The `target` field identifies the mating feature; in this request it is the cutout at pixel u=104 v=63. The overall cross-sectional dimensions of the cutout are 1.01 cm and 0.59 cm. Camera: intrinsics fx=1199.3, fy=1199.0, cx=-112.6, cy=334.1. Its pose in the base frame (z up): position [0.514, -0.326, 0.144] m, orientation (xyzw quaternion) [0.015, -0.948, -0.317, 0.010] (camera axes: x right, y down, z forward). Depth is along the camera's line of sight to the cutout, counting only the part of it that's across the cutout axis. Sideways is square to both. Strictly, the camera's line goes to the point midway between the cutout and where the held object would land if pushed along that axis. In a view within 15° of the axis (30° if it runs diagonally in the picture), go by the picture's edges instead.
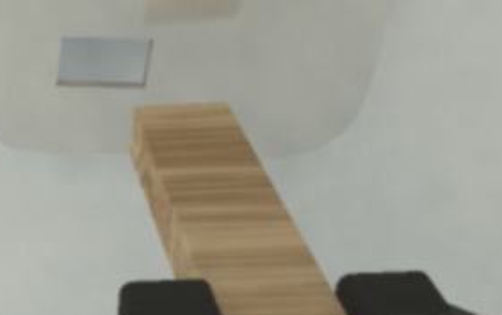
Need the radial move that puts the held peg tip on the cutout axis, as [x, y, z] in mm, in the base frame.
[7.3, -3.7, 0.0]

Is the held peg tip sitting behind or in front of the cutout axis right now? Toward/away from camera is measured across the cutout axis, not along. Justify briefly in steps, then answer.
Leading end at (176, 126), cutout at (104, 63)
Gap along the axis ≈ 7.6 mm
Pushed straight in, it lands at (163, 95)
Its miss has a component of 53.7 px away from the viewer
Scale that way ≈ 7.96 px/mm
Offset = 53.7 / 7.96 = 6.7 mm
Final answer: Behind

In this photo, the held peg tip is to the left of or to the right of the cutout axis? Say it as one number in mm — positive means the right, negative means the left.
4.6

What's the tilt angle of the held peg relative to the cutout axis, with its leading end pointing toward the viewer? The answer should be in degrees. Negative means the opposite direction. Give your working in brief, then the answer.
If it were straight, the held peg would be seen about 30° from end-on
It's seen about 27° from end-on
Its back end leans 30 - 27 = 3° toward the viewer, so its leading end points away from the viewer
Final answer: -3

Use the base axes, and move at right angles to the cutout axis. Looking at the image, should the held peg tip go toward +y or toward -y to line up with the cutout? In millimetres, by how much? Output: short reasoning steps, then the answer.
Move to the right ≈ -4.6 mm, along [-0.88, -0.48, 0.00]
Move away from the viewer ≈ -6.7 mm, along [-0.48, 0.88, 0.00]
y: -4.6 × -0.48 + -6.7 × 0.88 = -3.7 mm
Final answer: -y, 3.7 mm

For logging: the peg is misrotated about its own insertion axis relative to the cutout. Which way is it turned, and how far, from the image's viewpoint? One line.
counterclockwise 5 degrees

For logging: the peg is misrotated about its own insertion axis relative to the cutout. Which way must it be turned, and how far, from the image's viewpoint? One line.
clockwise 5 degrees

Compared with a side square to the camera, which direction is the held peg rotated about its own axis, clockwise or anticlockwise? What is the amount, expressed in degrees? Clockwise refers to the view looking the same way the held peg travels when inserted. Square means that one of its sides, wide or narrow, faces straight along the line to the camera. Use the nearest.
Clockwise, 26 degrees

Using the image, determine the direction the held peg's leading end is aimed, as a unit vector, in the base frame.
[-0.02, 0.05, -1.00]

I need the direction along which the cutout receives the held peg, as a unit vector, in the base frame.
[0.00, 0.00, -1.00]
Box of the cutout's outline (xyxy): [55, 36, 153, 88]
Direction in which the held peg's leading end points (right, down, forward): [0.01, -0.56, 0.83]
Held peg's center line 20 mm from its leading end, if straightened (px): (219, 224)
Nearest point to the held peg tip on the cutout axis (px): (115, 93)
